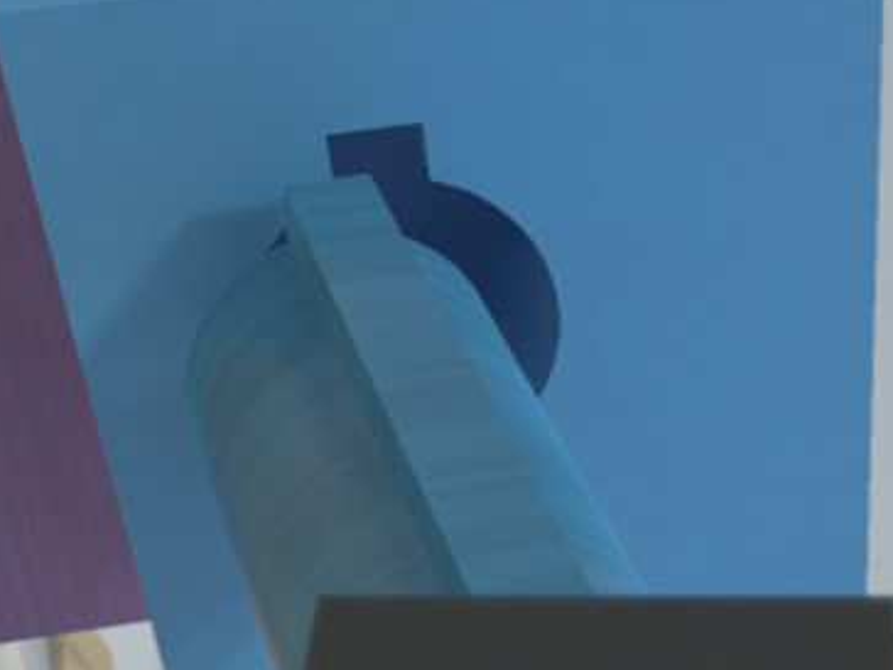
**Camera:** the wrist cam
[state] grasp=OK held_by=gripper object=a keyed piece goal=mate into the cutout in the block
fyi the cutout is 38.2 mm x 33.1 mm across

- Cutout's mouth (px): (404, 333)
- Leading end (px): (344, 379)
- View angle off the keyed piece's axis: 32.1°
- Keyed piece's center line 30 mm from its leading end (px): (418, 548)
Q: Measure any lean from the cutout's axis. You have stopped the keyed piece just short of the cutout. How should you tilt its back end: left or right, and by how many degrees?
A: Left, 8.0°
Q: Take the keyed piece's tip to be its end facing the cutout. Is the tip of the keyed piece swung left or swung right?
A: It's swung left.
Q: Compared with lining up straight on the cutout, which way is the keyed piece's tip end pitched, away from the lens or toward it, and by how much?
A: Toward the lens, 4.4°
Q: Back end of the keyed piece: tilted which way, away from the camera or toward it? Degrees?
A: Away from the camera, 4.4°
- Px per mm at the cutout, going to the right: 9.6
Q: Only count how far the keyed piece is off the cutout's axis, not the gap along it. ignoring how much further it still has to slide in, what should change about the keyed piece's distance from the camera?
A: make it farther
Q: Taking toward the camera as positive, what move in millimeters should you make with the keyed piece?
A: -1 mm
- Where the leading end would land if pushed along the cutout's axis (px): (337, 337)
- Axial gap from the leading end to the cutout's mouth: 10 mm
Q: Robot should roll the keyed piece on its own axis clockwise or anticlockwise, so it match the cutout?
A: anticlockwise
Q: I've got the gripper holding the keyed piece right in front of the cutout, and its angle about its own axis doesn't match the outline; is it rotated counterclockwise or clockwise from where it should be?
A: It's rotated 3.7° clockwise from where it should be.
